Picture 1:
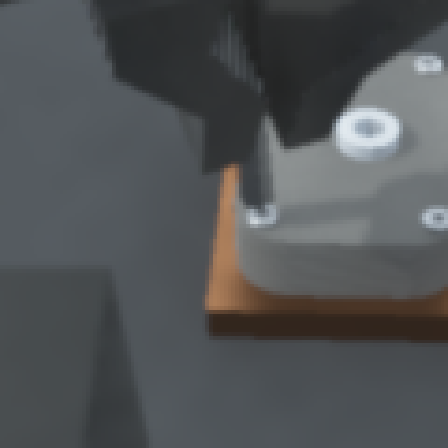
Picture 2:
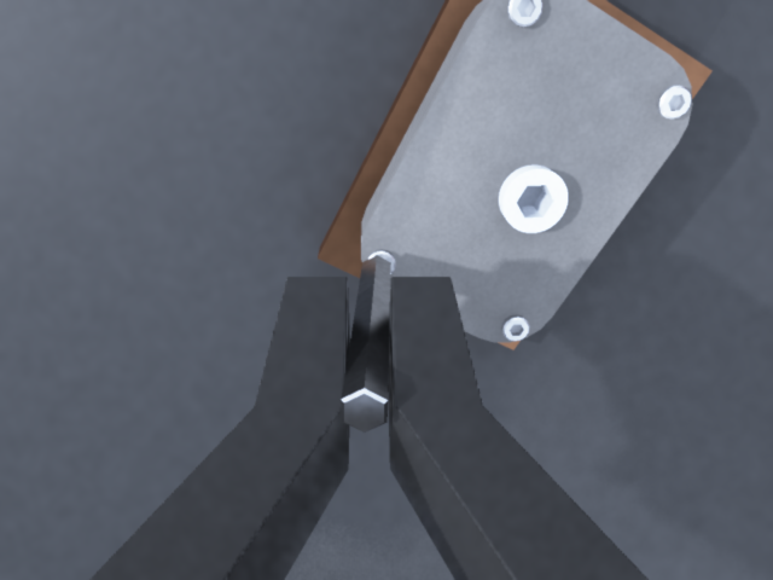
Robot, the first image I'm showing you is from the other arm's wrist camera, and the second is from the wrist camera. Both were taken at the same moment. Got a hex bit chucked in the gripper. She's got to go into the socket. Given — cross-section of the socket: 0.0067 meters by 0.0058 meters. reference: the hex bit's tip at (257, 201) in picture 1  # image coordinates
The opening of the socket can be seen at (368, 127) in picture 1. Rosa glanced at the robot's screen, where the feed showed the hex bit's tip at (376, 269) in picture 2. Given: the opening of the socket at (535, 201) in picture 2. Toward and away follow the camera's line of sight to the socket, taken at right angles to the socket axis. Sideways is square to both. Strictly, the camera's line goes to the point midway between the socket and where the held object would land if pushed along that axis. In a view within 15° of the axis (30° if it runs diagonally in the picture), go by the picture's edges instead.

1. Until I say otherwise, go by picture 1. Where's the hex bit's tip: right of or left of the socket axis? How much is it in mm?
Left, 20 mm
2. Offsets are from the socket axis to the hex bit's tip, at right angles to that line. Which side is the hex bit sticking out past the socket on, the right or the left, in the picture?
left
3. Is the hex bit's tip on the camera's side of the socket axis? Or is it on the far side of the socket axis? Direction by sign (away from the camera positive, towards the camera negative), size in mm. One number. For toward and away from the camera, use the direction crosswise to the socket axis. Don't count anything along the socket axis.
-23
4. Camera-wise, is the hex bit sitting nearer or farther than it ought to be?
nearer
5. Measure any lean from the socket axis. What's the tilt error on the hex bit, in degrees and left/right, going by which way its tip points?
3° right
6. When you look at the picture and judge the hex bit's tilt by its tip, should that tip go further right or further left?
The tip should go further left.
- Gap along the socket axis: 1 mm
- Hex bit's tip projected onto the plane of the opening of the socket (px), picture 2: (376, 266)
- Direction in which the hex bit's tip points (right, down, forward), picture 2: [0.02, -0.40, 0.92]
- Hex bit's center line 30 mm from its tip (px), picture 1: (242, 53)
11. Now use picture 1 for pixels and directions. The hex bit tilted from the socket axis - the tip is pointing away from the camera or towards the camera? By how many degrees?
0 degrees
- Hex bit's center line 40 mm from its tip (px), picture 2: (365, 397)
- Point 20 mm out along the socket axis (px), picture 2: (573, 241)
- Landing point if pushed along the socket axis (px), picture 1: (257, 207)
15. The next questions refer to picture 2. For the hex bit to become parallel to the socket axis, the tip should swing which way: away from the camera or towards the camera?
Towards
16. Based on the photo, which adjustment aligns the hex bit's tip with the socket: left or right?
Right
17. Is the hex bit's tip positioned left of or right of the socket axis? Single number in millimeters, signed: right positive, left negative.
-30
